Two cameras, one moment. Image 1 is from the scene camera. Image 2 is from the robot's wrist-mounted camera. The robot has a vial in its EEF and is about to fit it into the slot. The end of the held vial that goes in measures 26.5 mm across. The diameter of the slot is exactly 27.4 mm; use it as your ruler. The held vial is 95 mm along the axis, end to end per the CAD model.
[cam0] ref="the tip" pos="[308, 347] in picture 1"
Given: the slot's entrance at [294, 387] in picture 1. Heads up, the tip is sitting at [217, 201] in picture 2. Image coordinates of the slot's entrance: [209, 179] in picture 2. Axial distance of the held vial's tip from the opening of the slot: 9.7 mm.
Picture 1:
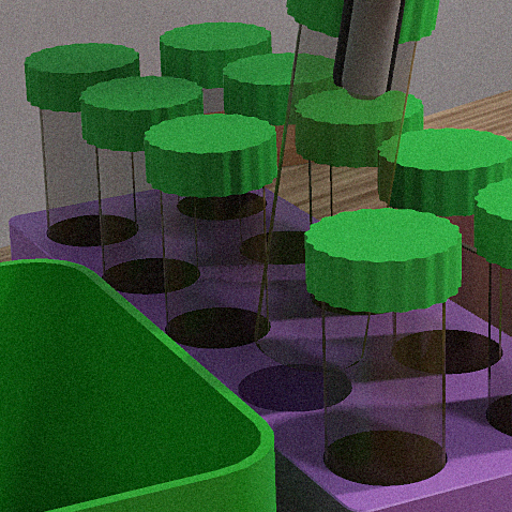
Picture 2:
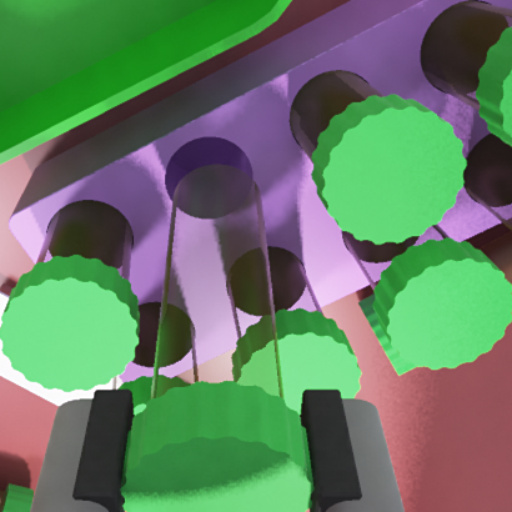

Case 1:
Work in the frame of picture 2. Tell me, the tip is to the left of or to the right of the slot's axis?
Right
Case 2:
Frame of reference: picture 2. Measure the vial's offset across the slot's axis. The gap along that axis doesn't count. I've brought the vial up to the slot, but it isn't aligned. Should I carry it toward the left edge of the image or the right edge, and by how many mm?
The left edge, 1 mm
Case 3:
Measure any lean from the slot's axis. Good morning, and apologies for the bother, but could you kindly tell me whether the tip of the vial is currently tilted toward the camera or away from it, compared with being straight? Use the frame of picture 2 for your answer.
Toward
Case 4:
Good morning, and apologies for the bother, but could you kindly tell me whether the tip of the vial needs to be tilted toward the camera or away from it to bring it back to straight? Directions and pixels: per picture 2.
Away
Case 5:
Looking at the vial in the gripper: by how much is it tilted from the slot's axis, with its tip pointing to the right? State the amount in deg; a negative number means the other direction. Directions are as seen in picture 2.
7
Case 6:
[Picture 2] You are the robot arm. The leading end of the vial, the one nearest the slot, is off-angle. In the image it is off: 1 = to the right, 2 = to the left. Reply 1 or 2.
1
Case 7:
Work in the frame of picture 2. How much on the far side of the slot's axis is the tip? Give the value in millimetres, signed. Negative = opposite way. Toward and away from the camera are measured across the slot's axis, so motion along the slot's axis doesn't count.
4
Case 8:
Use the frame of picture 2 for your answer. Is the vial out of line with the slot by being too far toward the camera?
No
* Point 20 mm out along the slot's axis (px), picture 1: [292, 310]
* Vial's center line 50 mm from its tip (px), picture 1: [338, 155]
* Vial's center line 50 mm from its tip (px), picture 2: [217, 317]
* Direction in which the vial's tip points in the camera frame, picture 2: [0.00, -0.55, 0.84]
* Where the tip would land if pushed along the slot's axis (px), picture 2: [214, 189]
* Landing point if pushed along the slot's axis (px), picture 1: [309, 384]
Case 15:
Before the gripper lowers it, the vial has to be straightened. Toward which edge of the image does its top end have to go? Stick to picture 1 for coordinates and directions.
Left
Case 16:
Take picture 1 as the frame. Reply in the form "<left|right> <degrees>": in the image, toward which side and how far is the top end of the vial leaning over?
right 9
